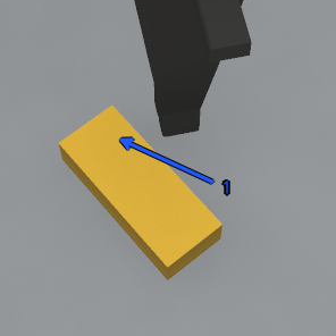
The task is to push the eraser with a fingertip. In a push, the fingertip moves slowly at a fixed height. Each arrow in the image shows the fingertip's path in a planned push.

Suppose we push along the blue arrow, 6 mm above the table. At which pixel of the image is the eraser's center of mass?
(139, 190)

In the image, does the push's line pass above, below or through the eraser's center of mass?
Above it

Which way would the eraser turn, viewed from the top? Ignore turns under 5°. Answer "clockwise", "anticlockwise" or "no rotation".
anticlockwise
